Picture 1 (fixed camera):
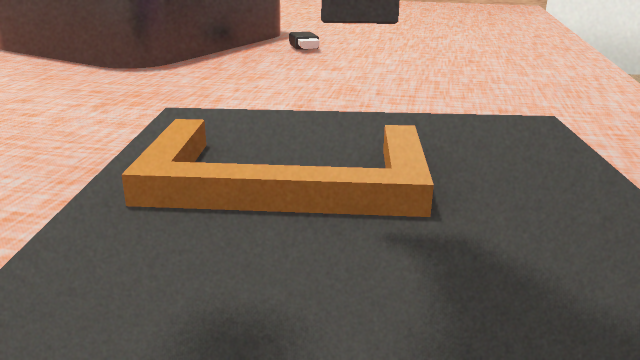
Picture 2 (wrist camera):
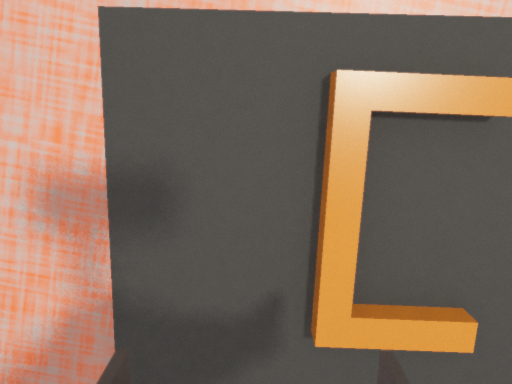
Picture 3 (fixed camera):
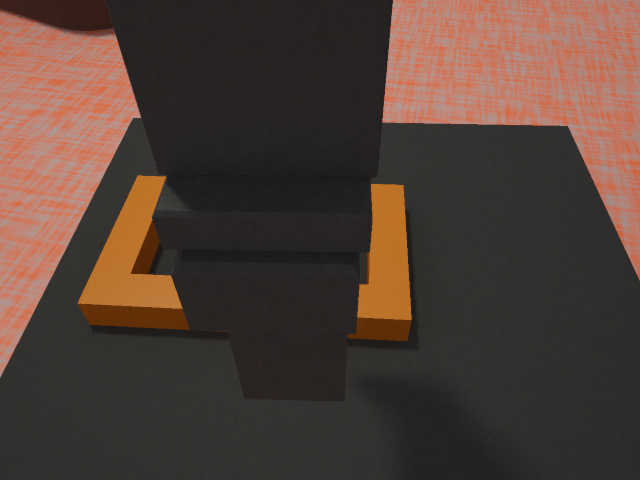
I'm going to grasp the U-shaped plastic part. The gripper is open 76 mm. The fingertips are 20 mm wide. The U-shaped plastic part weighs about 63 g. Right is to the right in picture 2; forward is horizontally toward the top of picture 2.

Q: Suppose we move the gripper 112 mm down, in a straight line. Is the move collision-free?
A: No

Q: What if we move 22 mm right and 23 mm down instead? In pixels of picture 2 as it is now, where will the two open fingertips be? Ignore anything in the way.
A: (210, 336) and (419, 338)

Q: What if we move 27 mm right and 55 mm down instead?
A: (229, 297) and (402, 298)
